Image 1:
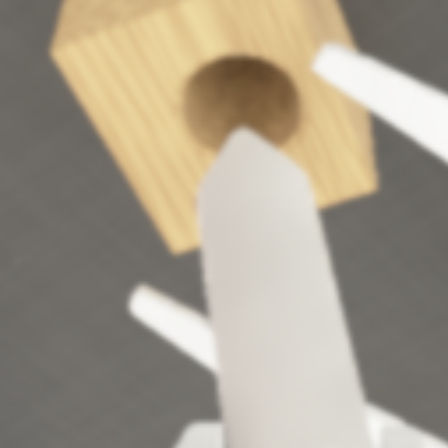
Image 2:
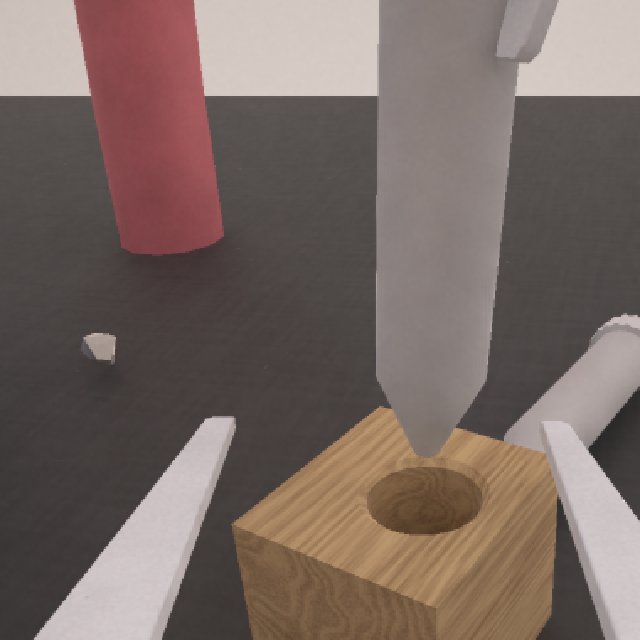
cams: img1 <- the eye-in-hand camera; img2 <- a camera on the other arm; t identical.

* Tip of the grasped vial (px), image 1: [243, 141]
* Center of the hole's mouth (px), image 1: [241, 113]
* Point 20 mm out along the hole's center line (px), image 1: [239, 166]
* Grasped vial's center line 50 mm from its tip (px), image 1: [272, 296]
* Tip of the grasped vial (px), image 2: [426, 449]
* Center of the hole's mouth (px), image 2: [424, 493]
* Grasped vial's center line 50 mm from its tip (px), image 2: [438, 241]
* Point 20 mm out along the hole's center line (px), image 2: [421, 417]
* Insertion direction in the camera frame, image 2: [0.04, 0.88, 0.48]
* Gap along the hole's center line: 11.7 mm
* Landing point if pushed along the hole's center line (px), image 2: [428, 492]
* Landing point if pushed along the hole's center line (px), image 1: [243, 110]

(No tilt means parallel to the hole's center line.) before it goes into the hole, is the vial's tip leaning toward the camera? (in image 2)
no

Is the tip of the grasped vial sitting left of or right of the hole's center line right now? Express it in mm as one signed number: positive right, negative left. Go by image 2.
0.9

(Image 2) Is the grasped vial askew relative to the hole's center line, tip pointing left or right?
Left

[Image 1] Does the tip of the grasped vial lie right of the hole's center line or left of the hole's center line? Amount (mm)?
Right, 0.5 mm
